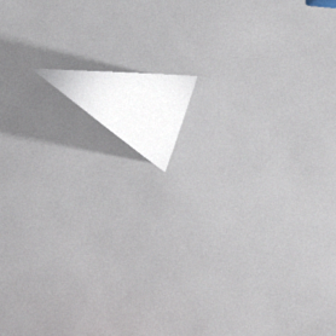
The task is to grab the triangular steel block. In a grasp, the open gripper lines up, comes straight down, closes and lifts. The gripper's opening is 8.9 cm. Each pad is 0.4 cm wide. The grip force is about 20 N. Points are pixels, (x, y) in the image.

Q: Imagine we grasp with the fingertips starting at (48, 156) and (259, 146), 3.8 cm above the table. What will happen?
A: It slips out as the fingers close.
